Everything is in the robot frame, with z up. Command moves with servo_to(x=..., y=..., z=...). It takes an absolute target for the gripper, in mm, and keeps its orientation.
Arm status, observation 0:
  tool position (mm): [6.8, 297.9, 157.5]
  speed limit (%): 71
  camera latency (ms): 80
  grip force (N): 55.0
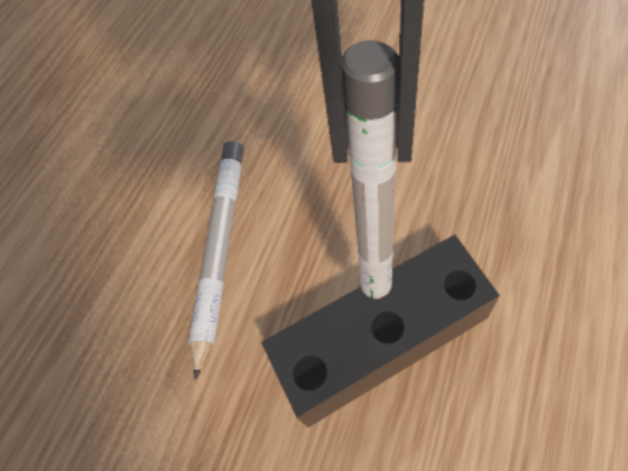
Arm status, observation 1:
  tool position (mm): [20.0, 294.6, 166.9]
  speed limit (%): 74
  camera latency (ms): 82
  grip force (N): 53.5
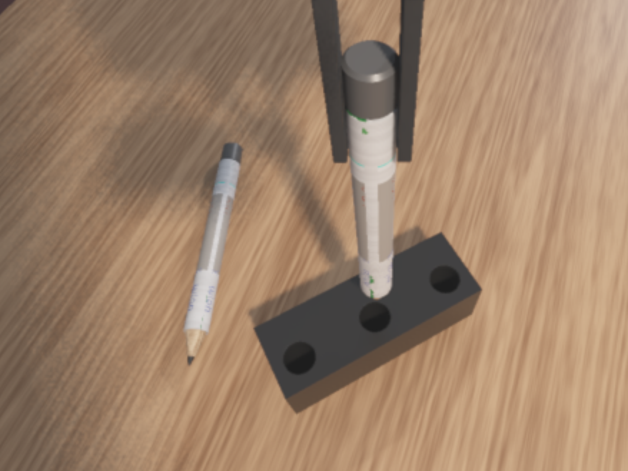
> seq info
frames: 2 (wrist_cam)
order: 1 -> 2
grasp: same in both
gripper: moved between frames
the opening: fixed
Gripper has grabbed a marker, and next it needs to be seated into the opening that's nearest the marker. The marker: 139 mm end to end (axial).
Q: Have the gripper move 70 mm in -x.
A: servo_to(x=-50.0, y=294.6, z=166.9)

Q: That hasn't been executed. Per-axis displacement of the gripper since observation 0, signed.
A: [13.2, -3.3, 9.4]

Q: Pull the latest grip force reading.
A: 53.5 N

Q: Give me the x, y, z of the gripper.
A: [20.0, 294.6, 166.9]
